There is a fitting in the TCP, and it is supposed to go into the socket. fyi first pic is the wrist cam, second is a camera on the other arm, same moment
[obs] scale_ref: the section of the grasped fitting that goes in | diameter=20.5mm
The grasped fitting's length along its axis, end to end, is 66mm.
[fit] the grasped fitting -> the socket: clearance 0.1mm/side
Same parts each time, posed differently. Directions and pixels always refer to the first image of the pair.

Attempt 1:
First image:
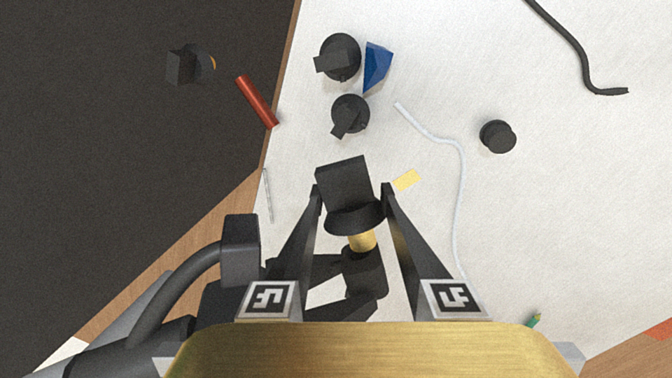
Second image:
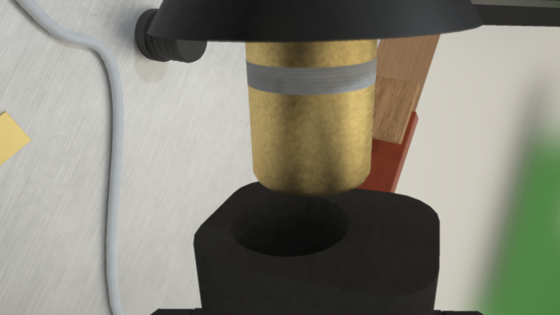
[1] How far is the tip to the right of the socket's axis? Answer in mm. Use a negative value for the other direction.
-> 5.5
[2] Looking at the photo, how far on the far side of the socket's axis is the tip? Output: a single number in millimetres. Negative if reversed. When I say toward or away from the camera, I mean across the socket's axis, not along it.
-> -3.0
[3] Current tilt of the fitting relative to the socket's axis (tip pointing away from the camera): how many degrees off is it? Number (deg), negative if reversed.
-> 0

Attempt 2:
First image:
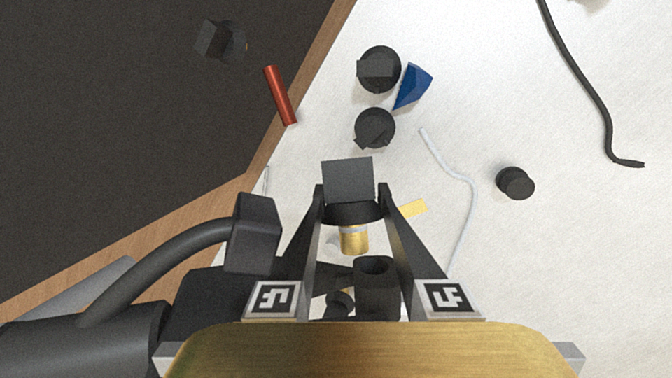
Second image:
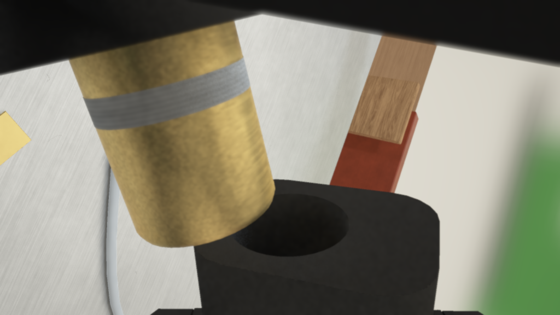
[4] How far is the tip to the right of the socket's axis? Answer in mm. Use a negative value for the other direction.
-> -12.8
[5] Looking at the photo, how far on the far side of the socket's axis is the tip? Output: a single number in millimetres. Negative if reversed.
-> 7.5
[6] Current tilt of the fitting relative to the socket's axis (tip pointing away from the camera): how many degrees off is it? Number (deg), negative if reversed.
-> -10

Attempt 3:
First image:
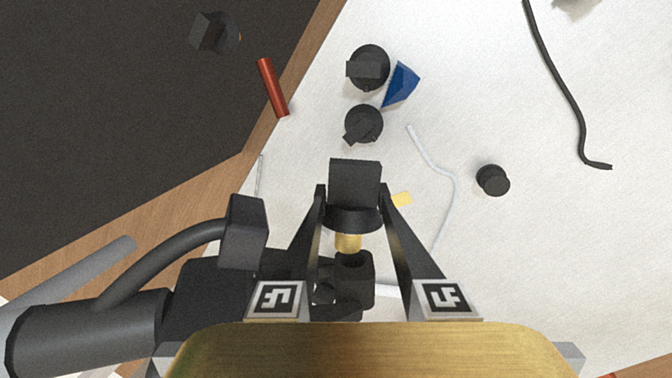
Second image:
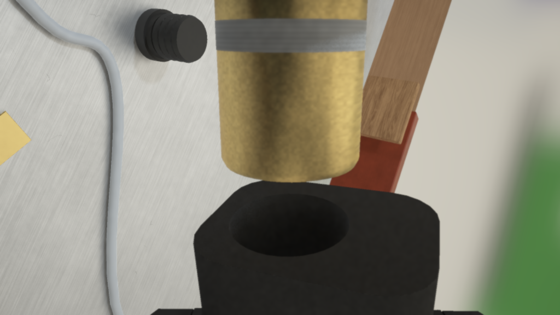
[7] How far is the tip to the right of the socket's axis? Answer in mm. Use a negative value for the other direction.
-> -4.0
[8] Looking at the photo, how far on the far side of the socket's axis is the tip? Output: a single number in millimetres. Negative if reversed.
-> -1.9
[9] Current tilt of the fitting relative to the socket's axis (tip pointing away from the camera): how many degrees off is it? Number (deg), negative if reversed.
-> 0

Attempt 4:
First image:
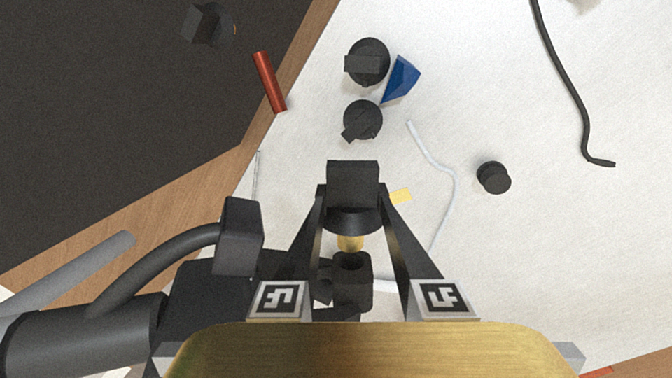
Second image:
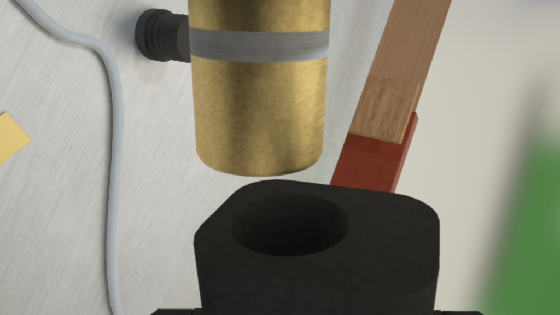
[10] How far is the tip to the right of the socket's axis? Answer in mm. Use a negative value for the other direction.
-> -0.4
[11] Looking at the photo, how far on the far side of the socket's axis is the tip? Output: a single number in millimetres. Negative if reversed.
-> 4.7
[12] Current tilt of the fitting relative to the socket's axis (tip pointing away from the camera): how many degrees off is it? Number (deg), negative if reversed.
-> 2

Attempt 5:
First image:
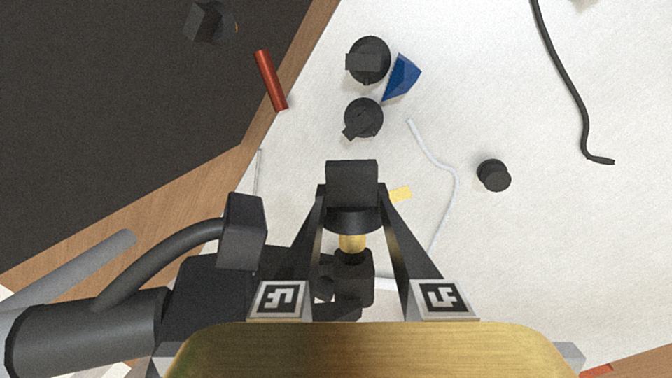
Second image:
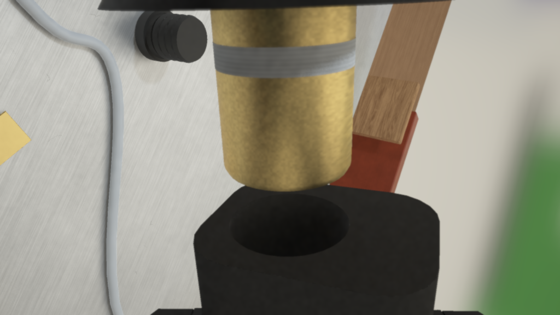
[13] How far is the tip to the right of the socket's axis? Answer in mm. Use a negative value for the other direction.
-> 0.0
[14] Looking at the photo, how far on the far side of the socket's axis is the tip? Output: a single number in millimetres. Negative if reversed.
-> 0.0
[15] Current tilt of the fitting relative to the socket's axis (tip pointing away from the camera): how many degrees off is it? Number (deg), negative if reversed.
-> 0
